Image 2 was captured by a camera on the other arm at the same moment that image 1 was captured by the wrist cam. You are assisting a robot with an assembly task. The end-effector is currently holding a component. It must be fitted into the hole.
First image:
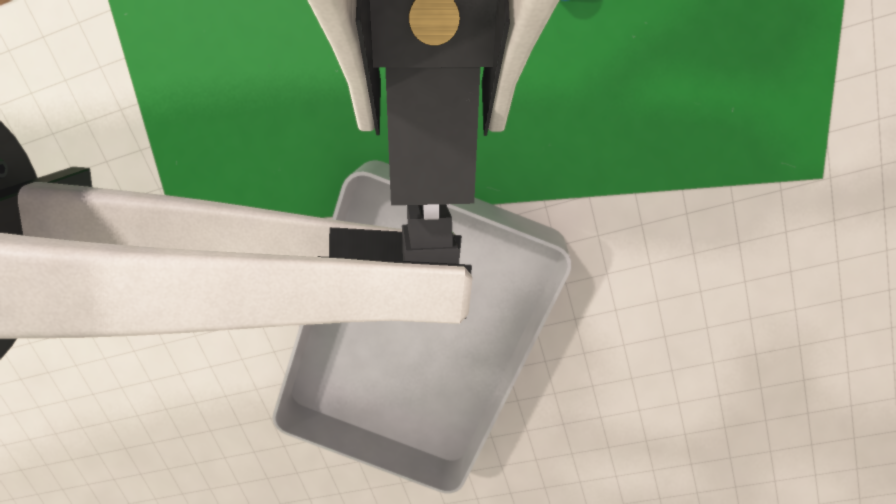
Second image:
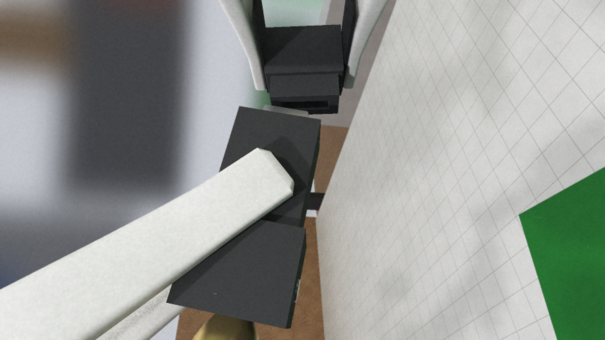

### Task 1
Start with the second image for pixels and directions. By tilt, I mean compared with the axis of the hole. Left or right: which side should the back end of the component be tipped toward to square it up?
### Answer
Right
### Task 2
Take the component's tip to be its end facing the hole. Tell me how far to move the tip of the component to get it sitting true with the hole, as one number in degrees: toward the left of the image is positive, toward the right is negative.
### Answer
12°
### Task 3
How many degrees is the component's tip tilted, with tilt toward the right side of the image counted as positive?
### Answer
12°
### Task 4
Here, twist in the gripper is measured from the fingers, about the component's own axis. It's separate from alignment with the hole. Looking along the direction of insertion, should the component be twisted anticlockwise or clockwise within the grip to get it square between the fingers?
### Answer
clockwise
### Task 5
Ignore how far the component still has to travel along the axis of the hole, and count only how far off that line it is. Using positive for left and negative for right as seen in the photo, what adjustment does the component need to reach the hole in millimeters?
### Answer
-5.3 mm
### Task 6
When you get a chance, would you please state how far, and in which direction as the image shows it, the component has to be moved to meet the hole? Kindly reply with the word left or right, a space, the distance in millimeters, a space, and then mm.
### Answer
right 5.3 mm
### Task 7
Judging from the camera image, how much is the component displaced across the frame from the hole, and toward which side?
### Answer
5.3 mm toward the left
